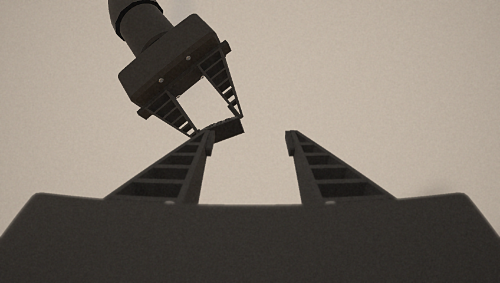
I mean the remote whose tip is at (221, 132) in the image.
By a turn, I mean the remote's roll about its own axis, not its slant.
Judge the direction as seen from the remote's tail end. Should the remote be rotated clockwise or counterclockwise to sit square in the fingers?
clockwise
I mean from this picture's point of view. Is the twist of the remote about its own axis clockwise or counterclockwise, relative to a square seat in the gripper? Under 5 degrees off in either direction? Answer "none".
clockwise
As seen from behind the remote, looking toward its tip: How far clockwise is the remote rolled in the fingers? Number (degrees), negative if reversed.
-19
